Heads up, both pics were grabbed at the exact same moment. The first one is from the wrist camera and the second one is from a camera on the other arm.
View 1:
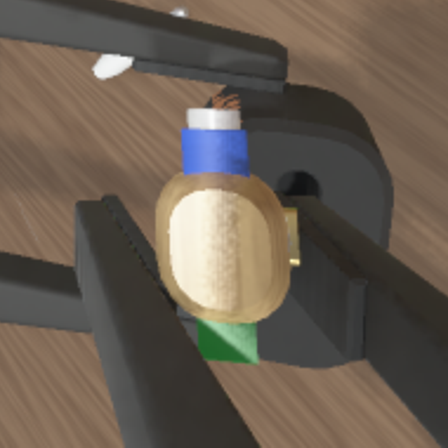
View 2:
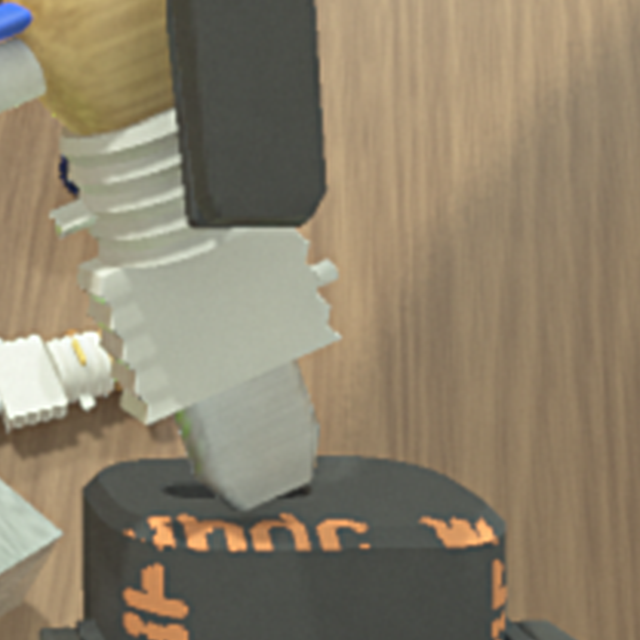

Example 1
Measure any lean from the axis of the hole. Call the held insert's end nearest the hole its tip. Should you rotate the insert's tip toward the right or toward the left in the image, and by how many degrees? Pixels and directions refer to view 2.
Toward the left, 17.5°
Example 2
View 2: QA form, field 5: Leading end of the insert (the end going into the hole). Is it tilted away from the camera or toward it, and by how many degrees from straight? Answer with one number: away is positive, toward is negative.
11.8°
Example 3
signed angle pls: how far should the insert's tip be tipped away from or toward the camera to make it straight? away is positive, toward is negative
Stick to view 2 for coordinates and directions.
-11.8°
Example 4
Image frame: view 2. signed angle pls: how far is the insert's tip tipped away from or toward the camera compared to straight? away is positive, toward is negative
+11.8°
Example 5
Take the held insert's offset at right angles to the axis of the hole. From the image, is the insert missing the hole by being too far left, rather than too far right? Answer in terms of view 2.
No
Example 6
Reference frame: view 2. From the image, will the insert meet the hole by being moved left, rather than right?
Yes
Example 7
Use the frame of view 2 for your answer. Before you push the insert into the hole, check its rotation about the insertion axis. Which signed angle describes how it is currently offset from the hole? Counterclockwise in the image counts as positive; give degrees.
+8.1°
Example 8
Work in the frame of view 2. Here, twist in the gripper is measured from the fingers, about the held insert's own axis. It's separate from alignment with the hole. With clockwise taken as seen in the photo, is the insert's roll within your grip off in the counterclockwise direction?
No
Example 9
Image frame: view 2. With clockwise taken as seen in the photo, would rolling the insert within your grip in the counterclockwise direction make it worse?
No
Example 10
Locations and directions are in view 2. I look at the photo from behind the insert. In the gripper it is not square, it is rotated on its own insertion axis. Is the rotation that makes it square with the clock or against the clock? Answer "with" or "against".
against
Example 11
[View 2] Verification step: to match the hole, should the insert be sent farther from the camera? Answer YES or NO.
YES
